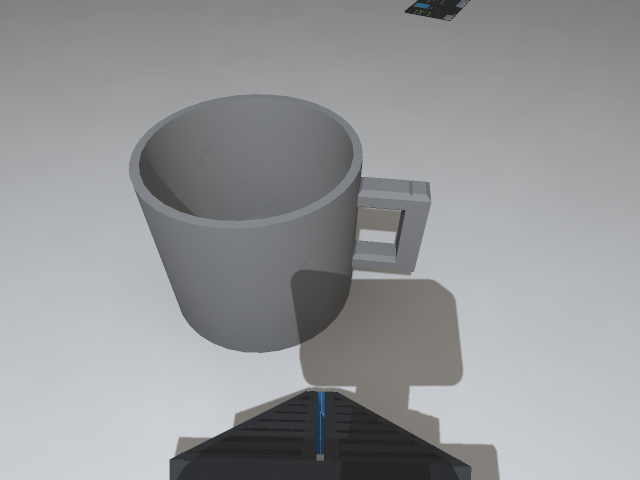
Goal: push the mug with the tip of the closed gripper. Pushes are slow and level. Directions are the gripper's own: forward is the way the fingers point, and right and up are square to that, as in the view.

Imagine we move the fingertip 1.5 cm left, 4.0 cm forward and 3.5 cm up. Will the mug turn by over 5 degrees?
No

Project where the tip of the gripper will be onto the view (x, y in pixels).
[290, 296]
